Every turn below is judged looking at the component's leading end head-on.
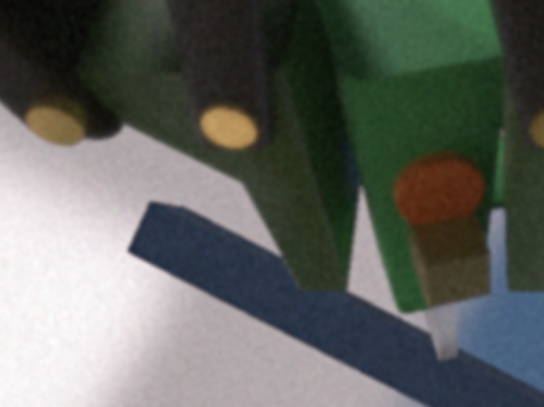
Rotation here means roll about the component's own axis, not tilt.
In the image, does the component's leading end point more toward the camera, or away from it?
away
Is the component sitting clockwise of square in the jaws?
yes
